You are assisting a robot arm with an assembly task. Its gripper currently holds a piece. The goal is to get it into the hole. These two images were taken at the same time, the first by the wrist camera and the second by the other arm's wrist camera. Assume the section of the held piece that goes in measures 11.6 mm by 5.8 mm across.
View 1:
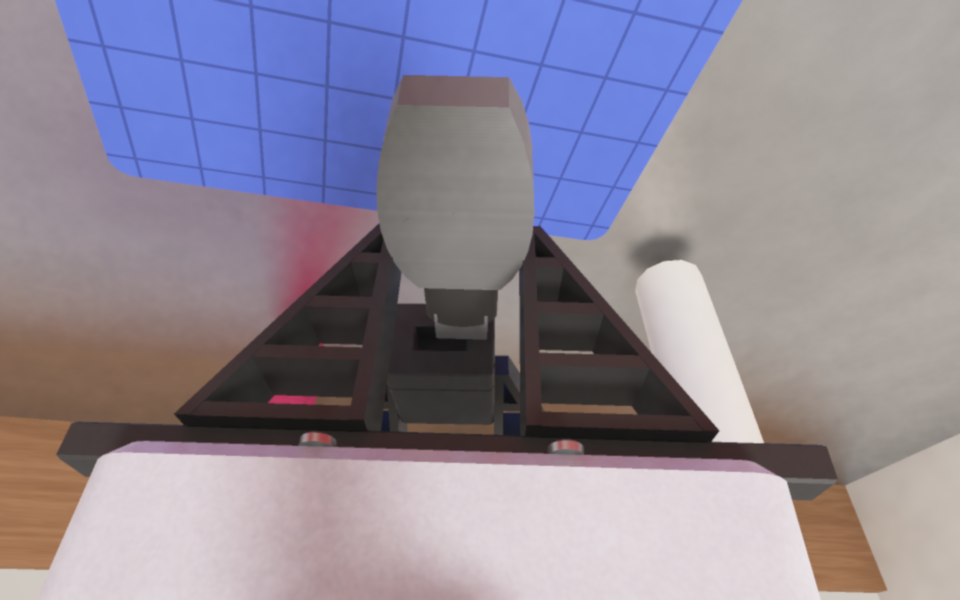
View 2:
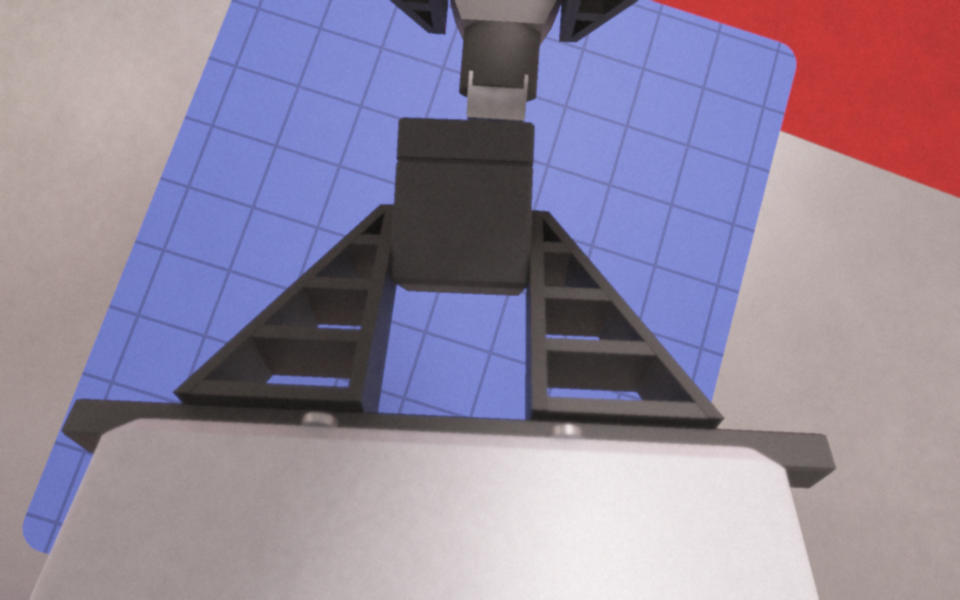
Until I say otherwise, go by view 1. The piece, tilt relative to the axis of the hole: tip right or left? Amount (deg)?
Left, 2°
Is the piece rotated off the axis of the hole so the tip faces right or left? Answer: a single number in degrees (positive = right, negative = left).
-2
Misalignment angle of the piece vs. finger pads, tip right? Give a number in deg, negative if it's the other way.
0
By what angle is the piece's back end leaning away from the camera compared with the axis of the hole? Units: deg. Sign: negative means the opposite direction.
4
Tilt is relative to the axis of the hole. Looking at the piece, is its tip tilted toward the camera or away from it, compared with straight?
toward
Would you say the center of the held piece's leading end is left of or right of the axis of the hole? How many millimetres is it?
Right, 5 mm
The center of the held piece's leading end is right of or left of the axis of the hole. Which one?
Right
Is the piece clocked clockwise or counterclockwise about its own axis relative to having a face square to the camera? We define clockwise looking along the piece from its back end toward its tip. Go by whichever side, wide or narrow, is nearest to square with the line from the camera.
Clockwise
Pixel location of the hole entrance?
[440, 337]
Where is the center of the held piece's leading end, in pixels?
[462, 329]
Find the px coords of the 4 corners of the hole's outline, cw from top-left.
[415, 325], [467, 326], [466, 350], [413, 349]
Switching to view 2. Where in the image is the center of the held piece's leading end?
[495, 124]
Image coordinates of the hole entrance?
[468, 136]
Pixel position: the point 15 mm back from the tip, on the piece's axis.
[500, 54]
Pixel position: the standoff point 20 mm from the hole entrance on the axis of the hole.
[472, 39]
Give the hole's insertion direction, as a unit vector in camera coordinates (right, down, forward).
[-0.05, 1.00, -0.07]
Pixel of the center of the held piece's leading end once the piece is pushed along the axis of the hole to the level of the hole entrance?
[494, 139]
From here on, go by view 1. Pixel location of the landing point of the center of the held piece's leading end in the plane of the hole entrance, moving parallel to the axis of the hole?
[462, 335]
